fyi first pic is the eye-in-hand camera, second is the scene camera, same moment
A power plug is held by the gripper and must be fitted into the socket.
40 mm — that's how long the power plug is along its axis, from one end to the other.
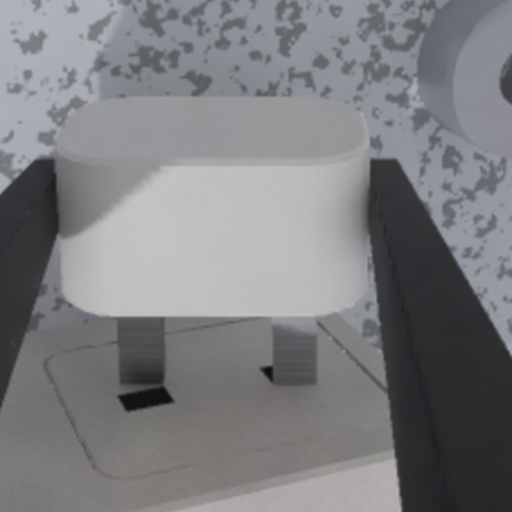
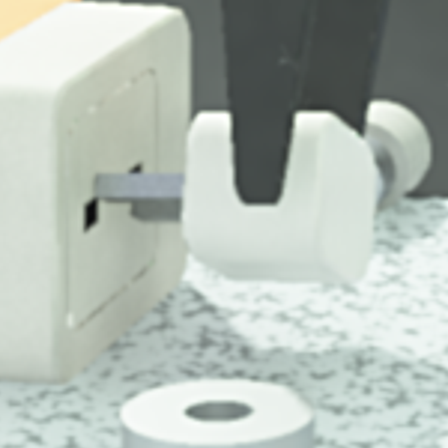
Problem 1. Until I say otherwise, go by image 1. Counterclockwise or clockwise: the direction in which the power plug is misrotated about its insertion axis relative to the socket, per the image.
clockwise
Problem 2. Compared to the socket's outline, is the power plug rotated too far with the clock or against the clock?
with
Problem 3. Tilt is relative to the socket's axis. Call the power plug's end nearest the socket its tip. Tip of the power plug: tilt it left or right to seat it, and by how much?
Left by 2°
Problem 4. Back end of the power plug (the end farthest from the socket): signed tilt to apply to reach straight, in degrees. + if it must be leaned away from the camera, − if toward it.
4°
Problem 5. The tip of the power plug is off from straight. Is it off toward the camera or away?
away
